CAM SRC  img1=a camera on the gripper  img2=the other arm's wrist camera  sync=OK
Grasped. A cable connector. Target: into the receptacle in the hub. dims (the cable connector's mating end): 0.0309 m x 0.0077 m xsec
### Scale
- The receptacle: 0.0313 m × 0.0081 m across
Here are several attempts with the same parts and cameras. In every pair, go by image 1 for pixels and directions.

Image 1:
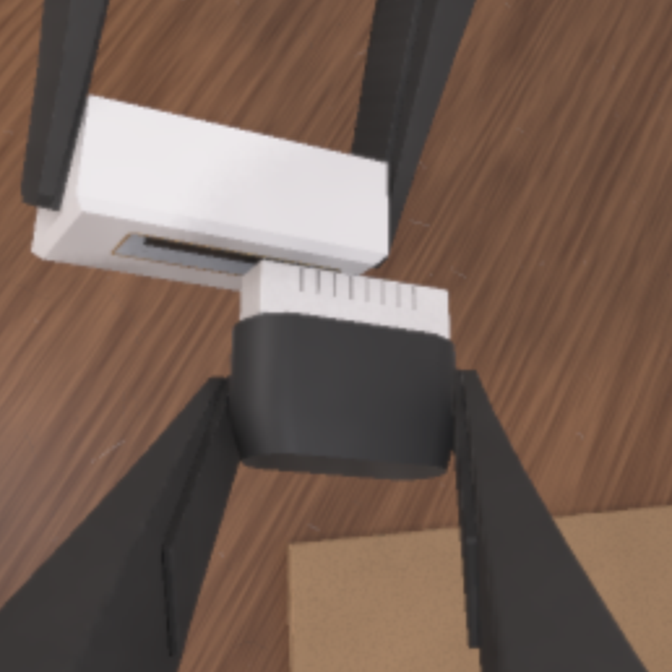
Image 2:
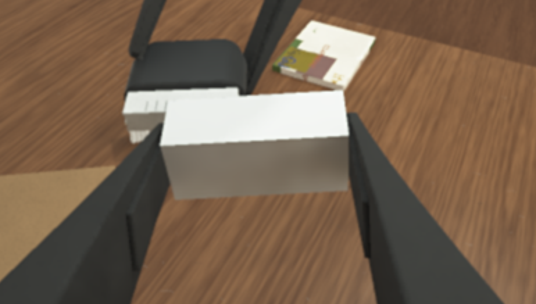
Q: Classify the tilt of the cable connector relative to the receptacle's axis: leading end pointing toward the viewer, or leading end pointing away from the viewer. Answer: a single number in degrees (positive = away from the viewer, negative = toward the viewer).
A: 0
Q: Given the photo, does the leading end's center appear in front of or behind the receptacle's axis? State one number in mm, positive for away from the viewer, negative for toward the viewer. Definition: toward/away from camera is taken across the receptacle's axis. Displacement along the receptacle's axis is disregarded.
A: 7.7
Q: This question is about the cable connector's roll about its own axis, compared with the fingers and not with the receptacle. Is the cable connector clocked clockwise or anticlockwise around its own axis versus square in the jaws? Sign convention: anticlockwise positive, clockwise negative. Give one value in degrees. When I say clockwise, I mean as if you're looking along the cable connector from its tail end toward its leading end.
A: -31
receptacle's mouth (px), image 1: (229, 262)

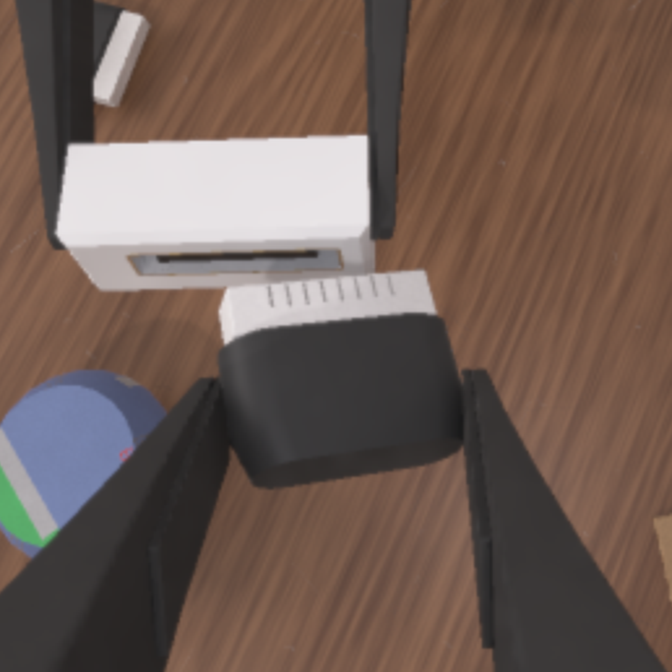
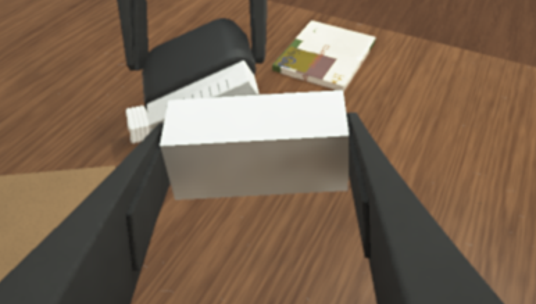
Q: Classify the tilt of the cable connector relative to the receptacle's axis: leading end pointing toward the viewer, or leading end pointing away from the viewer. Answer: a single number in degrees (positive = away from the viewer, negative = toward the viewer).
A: 6
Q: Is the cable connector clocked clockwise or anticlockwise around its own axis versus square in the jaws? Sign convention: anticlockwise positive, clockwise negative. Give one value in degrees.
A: -18
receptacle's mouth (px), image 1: (237, 262)

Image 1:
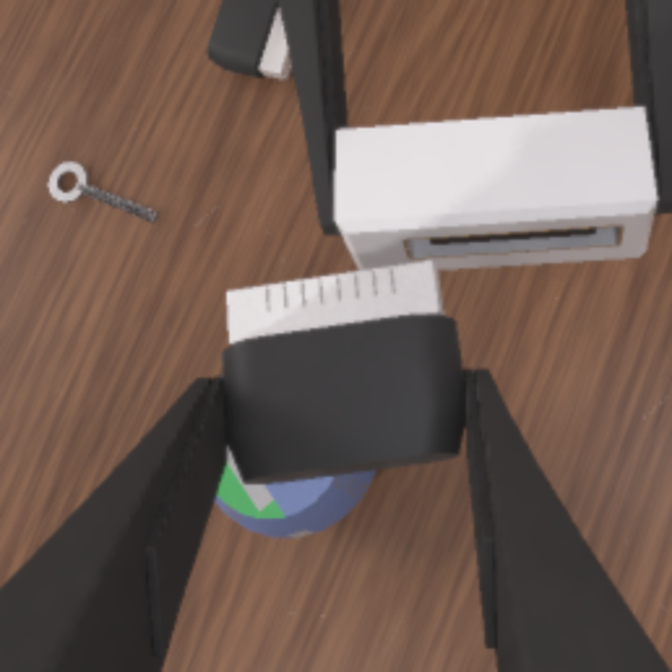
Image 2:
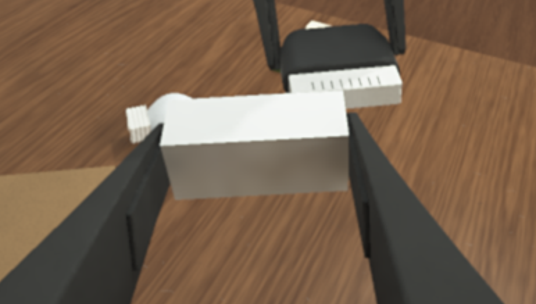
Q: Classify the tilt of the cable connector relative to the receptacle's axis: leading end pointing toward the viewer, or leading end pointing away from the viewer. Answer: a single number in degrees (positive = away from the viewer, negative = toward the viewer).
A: -3
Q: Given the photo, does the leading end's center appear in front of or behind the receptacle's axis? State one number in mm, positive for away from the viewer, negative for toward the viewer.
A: 2.0
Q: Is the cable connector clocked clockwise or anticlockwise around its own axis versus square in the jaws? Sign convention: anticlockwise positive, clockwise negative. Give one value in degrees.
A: 7
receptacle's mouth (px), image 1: (512, 242)

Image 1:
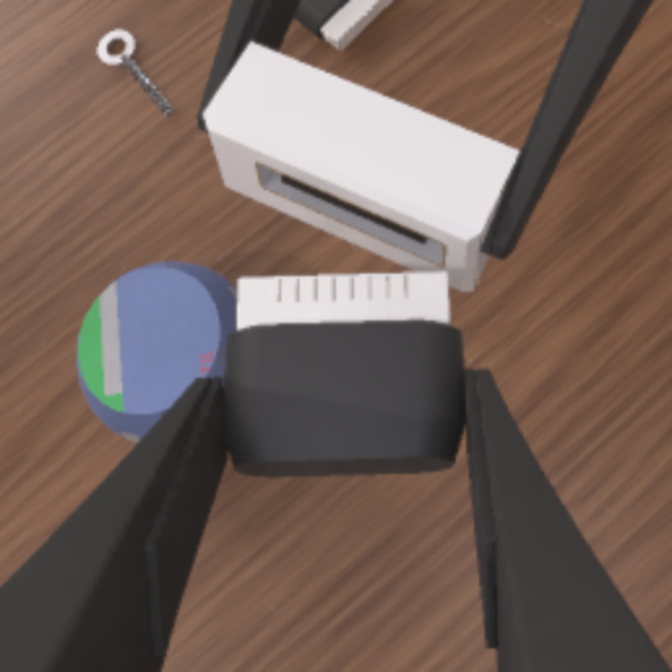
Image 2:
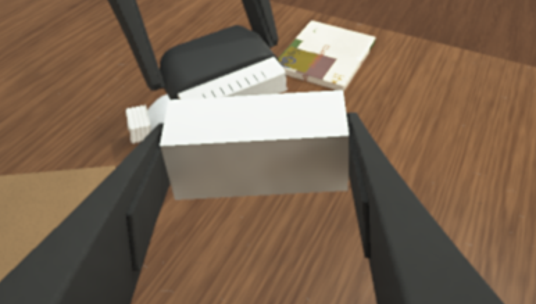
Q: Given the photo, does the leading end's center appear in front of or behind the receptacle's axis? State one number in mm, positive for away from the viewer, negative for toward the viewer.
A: 1.9
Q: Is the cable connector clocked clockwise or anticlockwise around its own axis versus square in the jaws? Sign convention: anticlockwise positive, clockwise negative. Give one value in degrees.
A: 0
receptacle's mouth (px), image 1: (349, 214)

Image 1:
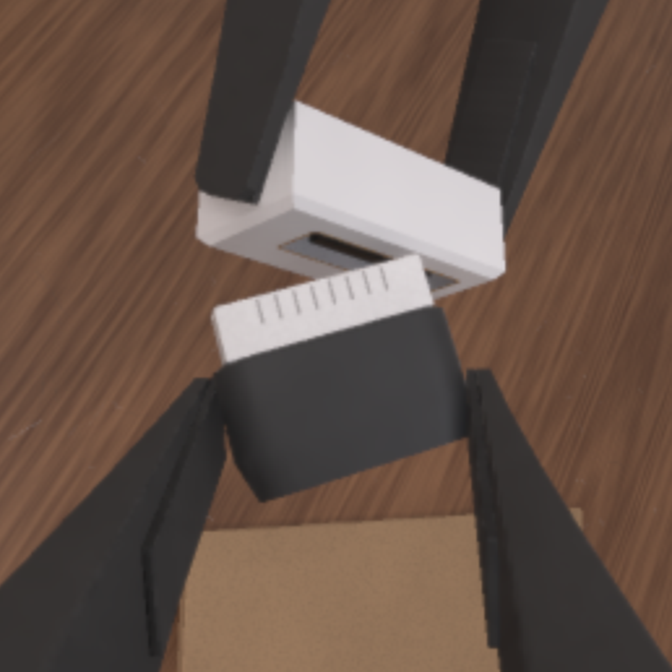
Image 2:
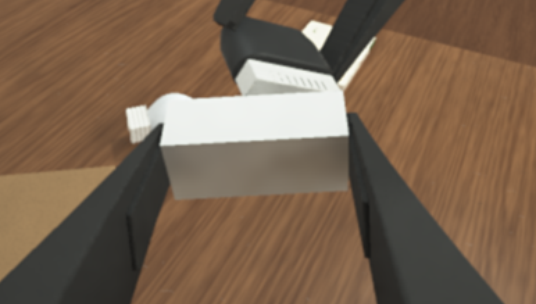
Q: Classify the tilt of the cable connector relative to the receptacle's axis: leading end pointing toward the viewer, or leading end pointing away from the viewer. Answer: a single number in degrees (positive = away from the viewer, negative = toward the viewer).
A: -12
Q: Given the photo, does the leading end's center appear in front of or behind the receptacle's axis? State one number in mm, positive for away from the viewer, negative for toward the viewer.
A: -9.1
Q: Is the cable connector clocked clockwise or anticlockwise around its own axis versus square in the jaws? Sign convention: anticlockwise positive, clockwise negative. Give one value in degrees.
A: -14
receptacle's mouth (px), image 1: (372, 265)

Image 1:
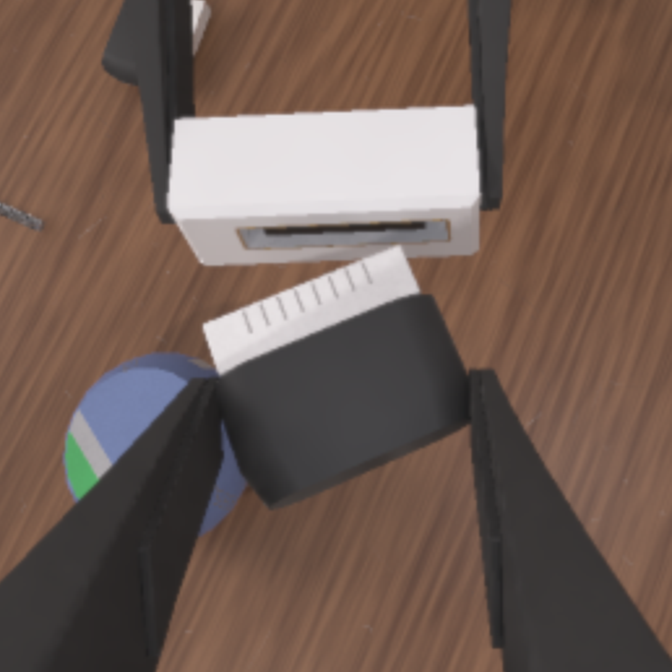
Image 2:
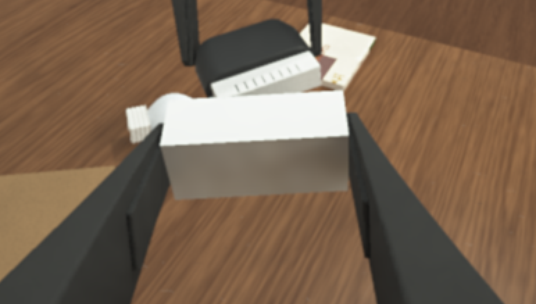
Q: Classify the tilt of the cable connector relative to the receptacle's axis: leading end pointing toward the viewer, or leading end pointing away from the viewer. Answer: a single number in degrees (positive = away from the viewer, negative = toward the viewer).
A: -2
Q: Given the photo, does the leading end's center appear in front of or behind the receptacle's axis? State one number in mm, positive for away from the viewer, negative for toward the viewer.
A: 0.5
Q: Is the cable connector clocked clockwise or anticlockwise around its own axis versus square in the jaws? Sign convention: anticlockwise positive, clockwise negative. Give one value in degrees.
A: -1
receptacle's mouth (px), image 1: (344, 234)
